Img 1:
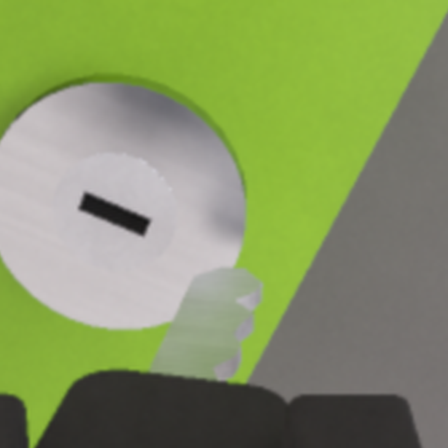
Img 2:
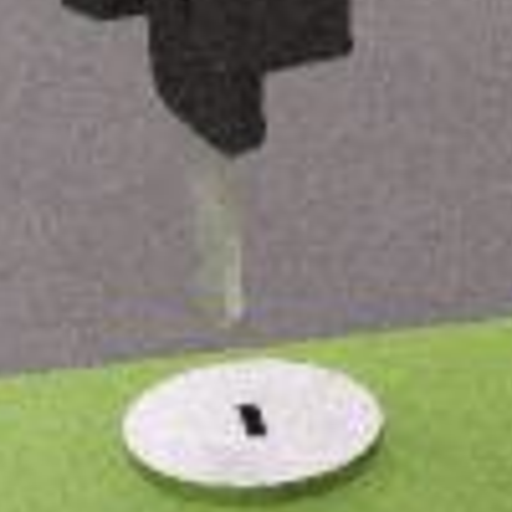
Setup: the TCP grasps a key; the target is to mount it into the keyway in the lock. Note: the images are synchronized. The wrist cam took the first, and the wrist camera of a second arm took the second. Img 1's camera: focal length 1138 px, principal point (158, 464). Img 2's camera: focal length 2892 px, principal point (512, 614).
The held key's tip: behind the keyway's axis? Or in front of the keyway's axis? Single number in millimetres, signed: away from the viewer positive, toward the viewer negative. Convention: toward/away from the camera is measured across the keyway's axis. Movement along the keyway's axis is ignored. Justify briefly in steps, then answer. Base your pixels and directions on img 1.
Img 1: tip at (233, 276), keyway at (114, 214)
Img 2: tip at (219, 323), keyway at (252, 420)
Let g be the gap along the axis, d the offset away from img 1's camera, and s the offset to the right in img 1
s ≈ 13.4 mm
In img 1 it looks 1.9 mm out along the axis: 0.43 g + 0.9 d - 0.12 s = 1.9
In img 2 it looks 10.9 mm out along the axis: 0.88 g + 0.15 d + 0.46 s = 10.9
Solving: g = 5.1 mm, d = 1.4 mm
=> 1.4

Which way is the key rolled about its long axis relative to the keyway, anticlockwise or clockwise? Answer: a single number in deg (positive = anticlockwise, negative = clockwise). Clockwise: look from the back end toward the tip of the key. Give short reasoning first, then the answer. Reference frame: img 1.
Across its tip, its midline runs from (223, 275) to (244, 277)
Matched to the keyway, that would run from (224, 271) to (243, 281)
So it's rolled about 22° anticlockwise
=> 22

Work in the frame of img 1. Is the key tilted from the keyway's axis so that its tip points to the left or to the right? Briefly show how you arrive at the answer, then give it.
Tip at (233, 276)
30 mm back along its center line: (173, 425)
If it were straight, that would be at (214, 445)
The difference has a component of 44.3 px to the left
At about 12.33 px/mm, that's 44.3 / 12.33 = 3.6 mm
Its back end leans asin(3.6 / 30) = 7° that way, so its tip points to the right
=> right

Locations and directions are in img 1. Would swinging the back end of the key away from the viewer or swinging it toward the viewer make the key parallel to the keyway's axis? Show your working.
If it were straight, the key would be seen about 27° from end-on
It's seen about 25° from end-on
Its back end leans 27 - 25 = 2° toward the viewer, so its tip points away from the viewer
=> away
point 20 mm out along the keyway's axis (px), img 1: (84, 305)
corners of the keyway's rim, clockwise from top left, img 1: (84, 190), (152, 219), (144, 237), (77, 209)
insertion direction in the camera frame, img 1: [0.11, -0.59, 0.80]
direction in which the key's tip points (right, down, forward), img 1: [0.22, -0.54, 0.82]
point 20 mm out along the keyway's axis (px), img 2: (242, 251)
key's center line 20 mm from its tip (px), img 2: (210, 165)
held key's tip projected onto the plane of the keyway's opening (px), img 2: (221, 365)
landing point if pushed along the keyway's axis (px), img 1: (236, 253)

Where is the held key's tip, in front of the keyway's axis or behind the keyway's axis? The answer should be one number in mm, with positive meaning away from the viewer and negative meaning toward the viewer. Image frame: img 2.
13.2
